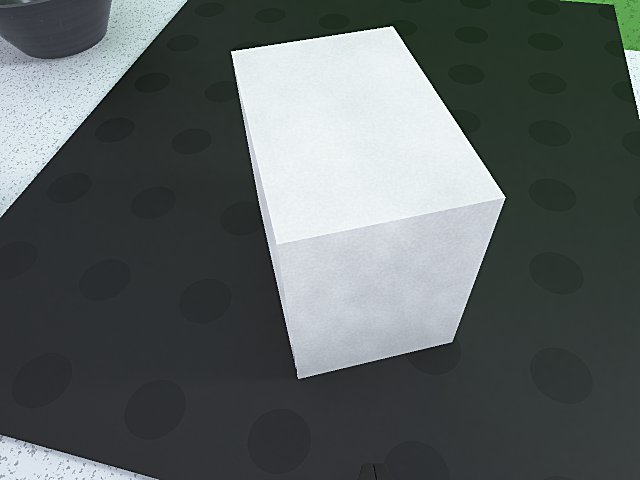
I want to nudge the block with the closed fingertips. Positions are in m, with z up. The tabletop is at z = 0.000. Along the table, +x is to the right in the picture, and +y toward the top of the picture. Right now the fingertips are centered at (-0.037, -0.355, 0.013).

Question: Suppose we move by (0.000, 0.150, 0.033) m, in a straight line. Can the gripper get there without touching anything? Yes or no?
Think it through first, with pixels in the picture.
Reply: Path of the gripper's tip: (373, 471) to (353, 73)
Height above the table: 0.013 m to 0.047 m
After 0.039 m, a finger hits the block at (359, 332).
Answer: No
